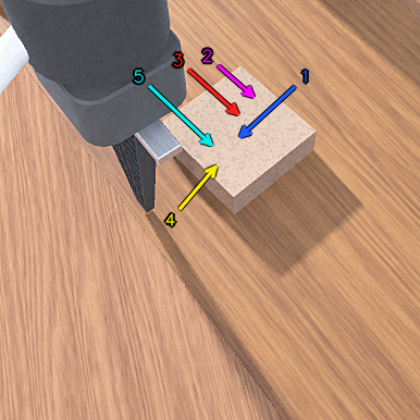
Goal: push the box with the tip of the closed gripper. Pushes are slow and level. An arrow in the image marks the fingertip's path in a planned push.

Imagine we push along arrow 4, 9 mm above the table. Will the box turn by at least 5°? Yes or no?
No
